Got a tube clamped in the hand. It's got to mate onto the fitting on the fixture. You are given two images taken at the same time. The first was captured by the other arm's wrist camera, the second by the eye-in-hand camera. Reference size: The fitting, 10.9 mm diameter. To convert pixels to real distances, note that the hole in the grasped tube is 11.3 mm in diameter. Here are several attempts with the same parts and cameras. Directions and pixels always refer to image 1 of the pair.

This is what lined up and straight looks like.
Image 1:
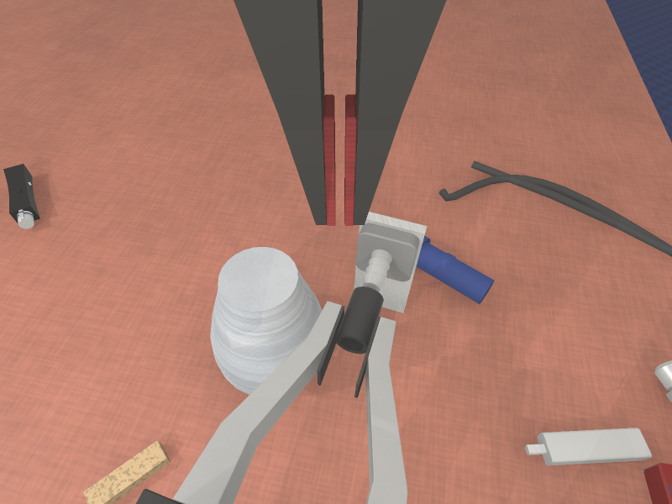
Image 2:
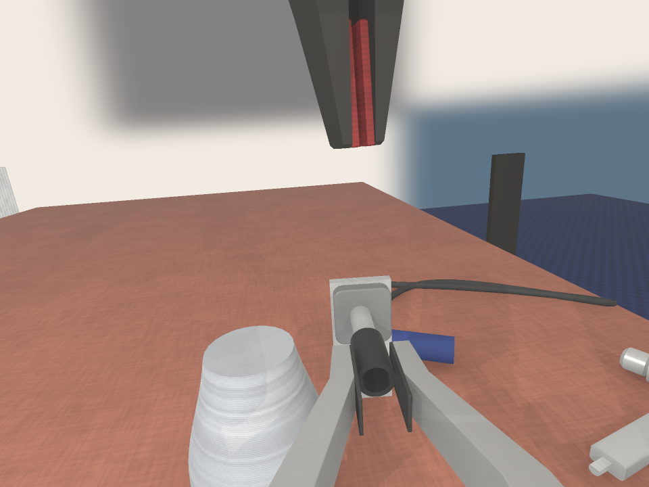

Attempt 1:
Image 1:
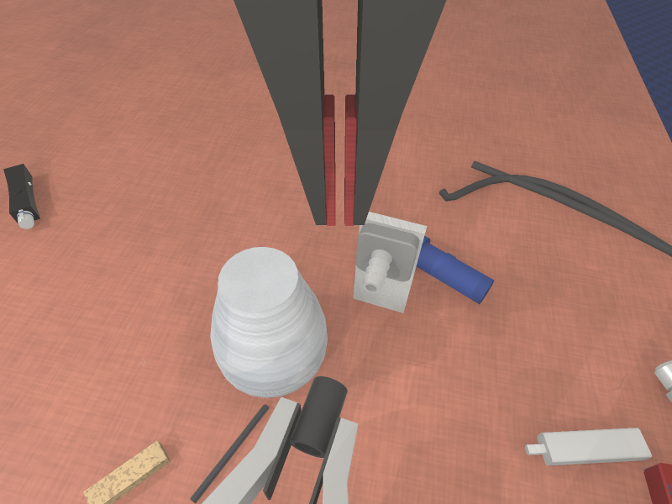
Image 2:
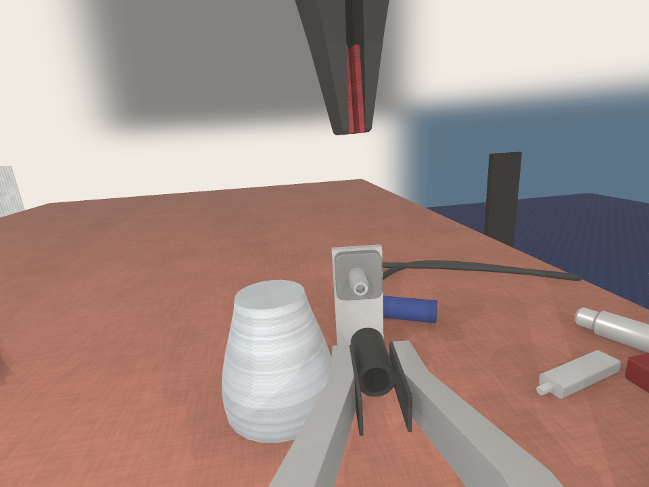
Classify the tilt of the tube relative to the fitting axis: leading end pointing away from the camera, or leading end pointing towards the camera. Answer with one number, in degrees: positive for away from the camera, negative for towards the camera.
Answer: 0
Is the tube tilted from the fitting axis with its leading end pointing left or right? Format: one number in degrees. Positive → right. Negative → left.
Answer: 0
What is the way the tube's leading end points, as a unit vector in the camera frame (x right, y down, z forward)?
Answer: [0.32, -0.73, 0.60]
